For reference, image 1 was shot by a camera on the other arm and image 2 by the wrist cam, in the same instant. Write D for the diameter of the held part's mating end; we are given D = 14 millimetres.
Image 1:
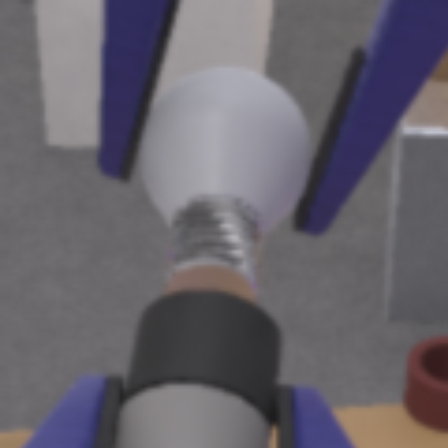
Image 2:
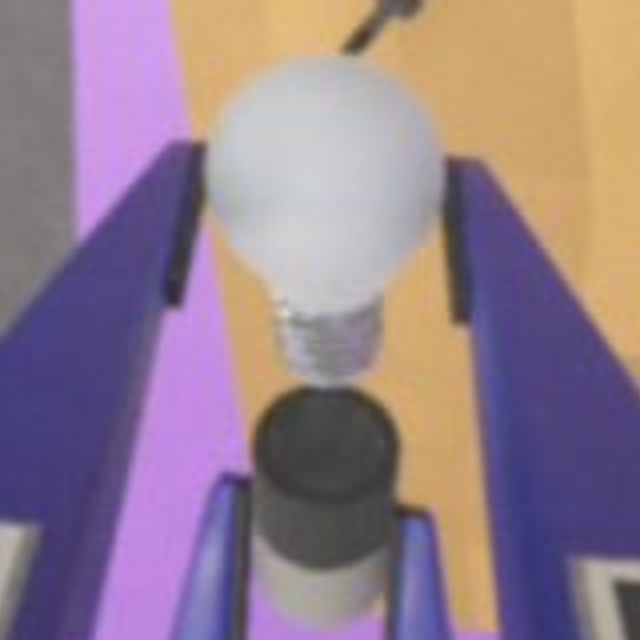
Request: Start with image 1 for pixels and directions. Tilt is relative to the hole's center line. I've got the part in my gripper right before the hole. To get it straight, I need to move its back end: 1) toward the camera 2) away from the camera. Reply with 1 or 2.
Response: 1
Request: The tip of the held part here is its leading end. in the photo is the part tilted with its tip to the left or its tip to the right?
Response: right
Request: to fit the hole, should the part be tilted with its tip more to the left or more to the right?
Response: left
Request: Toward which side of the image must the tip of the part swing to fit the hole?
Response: Left
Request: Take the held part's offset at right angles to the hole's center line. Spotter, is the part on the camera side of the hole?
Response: No
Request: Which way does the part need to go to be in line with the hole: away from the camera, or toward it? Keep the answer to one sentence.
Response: It needs to go toward the camera.
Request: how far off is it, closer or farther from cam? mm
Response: farther, 6.0 mm
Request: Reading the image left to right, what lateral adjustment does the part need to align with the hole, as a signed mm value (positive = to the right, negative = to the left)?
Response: +0.9 mm
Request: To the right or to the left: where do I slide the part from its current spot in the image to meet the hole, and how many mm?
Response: To the right, 0.9 mm
